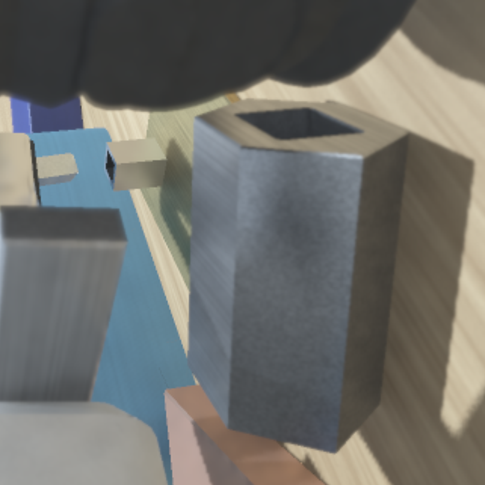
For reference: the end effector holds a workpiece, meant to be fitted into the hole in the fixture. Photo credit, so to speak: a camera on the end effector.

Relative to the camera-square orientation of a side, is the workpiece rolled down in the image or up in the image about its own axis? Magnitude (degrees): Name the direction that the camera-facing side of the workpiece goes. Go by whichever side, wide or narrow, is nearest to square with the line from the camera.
Hard to tell from this view: probably between 44° up and 11° up. A closer look or another angle would help.

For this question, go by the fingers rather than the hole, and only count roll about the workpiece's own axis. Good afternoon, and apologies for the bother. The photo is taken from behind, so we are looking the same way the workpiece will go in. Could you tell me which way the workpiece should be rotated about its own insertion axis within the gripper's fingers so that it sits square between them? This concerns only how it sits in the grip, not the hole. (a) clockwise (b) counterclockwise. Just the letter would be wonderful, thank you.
b

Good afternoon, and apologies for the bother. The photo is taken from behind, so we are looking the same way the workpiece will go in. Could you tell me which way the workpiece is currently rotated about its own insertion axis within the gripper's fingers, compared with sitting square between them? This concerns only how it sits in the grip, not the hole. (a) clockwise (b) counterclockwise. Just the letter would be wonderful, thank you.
a

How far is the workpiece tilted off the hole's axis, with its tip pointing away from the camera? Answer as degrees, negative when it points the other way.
10

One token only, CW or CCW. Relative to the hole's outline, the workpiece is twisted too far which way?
CW

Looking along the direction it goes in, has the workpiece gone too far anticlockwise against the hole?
No
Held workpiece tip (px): [73, 167]
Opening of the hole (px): [110, 166]
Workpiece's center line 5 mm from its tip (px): [56, 169]
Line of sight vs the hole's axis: 74°
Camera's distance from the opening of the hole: 17.5 cm
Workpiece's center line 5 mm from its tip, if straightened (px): [55, 168]
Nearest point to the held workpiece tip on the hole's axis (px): [74, 169]
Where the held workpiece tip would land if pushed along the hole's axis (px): [108, 163]
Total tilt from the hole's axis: 10°
